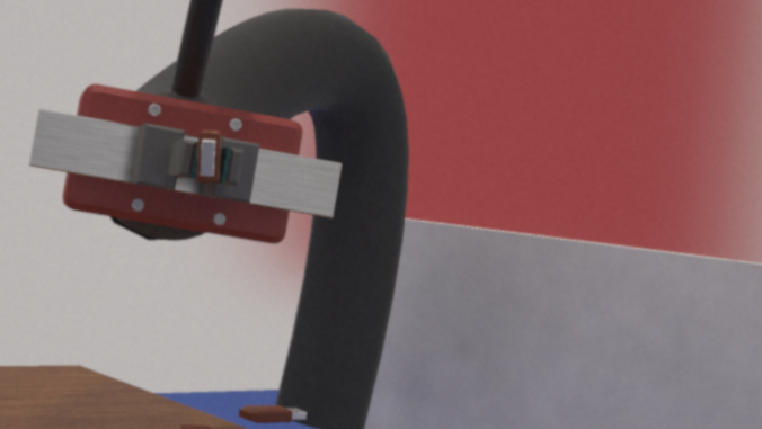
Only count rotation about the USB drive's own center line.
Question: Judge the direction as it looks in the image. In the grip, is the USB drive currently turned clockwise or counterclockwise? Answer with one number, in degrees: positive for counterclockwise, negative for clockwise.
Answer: 8

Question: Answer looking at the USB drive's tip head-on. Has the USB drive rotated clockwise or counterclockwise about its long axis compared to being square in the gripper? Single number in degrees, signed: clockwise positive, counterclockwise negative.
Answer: -8

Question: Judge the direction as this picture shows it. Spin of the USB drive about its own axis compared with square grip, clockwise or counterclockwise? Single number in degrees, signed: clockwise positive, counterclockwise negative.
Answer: -8

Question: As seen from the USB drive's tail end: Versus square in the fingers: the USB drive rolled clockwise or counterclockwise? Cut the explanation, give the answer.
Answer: clockwise
